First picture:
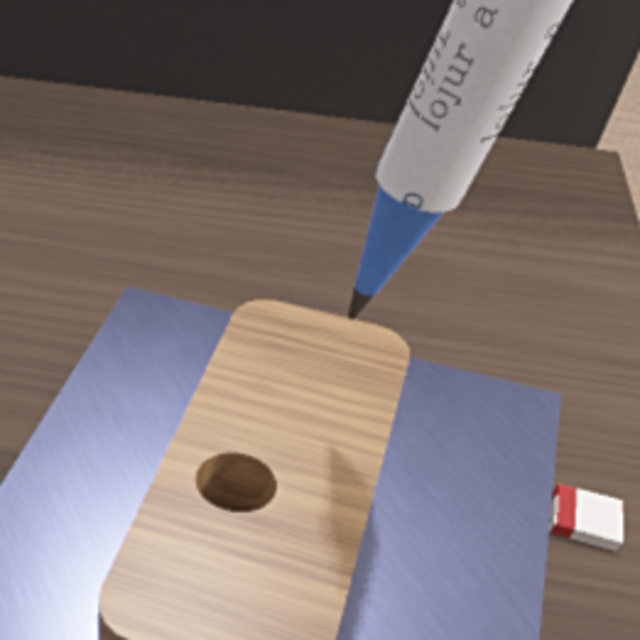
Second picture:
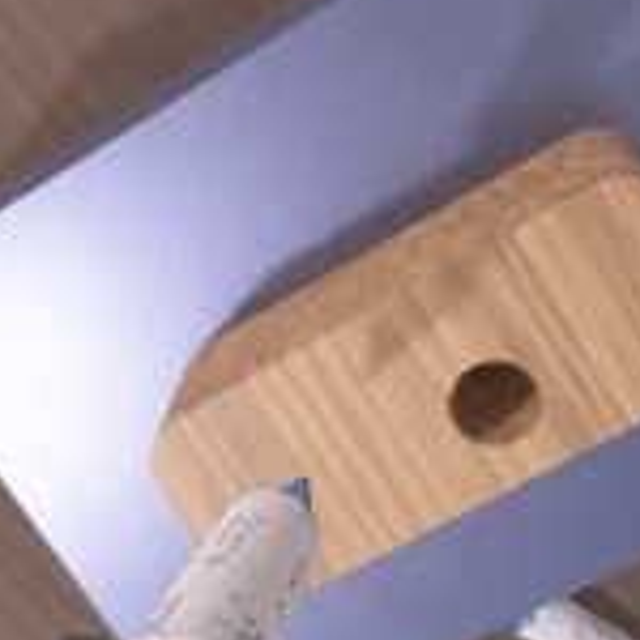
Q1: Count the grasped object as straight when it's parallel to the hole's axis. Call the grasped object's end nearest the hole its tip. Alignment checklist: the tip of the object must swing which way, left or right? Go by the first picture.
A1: right
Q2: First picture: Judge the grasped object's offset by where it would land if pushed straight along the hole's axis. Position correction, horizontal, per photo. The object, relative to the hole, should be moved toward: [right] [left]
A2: Left
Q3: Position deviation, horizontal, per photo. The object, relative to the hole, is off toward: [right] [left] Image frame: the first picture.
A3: Right
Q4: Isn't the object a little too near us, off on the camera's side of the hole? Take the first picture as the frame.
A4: No
